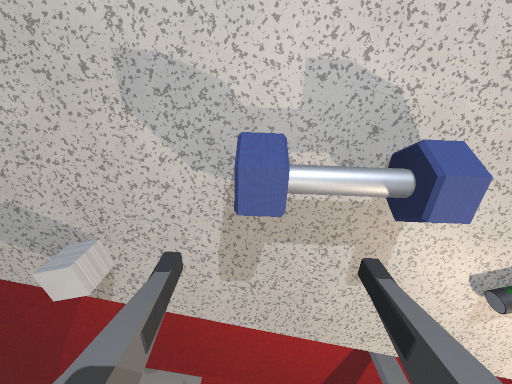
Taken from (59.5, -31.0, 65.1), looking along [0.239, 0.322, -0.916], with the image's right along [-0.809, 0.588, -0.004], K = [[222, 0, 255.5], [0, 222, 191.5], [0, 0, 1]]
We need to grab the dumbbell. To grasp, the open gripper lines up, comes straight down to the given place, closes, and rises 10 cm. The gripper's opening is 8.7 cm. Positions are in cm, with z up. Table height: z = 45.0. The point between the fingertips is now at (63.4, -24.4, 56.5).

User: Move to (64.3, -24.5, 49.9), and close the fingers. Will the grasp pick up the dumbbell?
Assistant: No.

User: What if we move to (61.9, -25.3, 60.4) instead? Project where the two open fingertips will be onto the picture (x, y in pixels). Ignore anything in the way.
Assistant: (158, 306) and (444, 315)

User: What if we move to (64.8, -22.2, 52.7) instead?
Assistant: (206, 253) and (332, 257)

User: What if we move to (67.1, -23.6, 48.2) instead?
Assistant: (187, 222) and (285, 225)

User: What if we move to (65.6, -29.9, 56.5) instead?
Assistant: (58, 202) and (258, 209)

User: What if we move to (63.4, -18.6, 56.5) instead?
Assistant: (252, 325) and (403, 329)

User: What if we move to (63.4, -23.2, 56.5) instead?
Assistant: (199, 276) and (369, 281)

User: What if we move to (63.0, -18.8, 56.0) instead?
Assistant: (256, 313) and (402, 317)

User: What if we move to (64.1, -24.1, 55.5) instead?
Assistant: (183, 258) and (342, 263)
